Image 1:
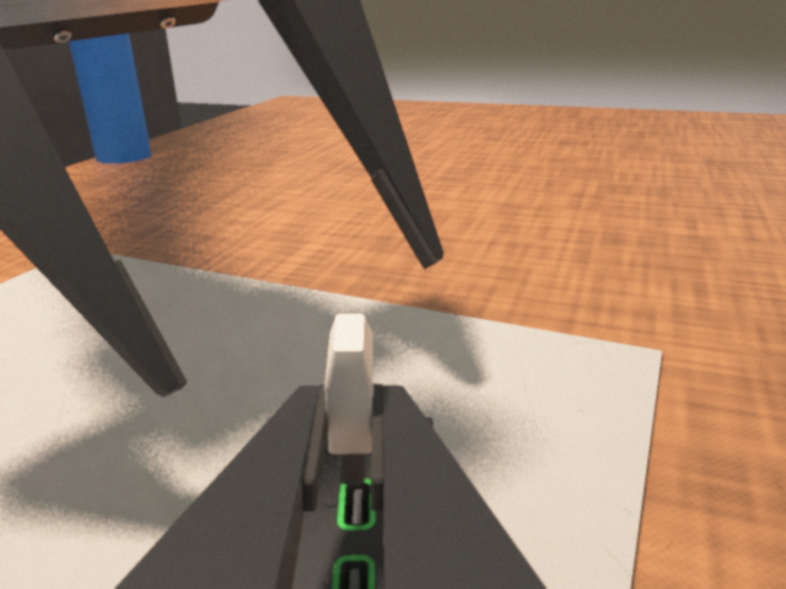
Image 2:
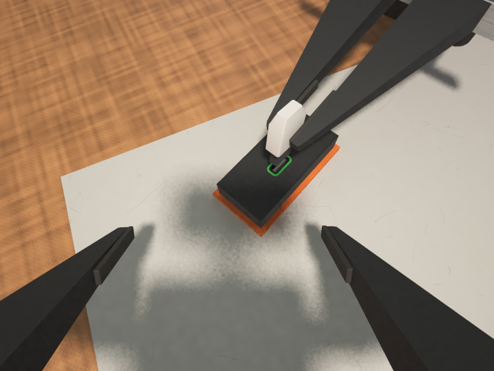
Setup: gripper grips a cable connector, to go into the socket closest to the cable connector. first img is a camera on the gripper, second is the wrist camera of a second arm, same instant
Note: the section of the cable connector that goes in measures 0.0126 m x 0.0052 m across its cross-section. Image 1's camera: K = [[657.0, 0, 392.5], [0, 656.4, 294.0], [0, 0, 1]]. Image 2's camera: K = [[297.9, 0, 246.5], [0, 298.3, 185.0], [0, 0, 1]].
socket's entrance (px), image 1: [357, 503]
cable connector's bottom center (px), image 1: [353, 462]
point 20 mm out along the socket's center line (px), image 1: [352, 429]
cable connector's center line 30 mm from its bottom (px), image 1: [349, 351]
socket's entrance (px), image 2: [279, 164]
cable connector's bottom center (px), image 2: [279, 156]
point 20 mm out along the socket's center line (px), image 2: [281, 145]
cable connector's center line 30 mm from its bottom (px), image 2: [288, 116]
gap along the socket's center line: 10.4 mm
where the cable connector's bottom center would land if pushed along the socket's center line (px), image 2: [278, 166]
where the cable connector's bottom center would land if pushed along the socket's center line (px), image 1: [355, 499]
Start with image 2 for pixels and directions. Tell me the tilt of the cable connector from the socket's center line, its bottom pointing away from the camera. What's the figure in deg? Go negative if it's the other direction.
-7
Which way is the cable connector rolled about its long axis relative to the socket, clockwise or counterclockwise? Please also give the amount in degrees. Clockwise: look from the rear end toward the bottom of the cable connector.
0 degrees
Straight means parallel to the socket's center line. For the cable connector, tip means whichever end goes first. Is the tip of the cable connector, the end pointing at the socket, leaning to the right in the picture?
No
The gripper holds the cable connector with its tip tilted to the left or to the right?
The tip is tilted to the left.
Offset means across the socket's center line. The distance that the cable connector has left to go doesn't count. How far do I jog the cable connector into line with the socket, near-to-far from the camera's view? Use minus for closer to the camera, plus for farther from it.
+1.1 mm
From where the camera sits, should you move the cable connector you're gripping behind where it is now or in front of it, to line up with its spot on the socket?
Behind
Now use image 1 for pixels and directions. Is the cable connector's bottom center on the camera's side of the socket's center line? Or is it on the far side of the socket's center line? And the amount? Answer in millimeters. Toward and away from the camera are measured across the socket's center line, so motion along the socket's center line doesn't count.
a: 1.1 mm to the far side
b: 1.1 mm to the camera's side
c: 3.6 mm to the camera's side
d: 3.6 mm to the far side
a
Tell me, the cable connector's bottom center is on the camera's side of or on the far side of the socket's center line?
far side
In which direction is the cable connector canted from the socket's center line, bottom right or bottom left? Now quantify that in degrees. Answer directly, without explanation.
left, 1 degree
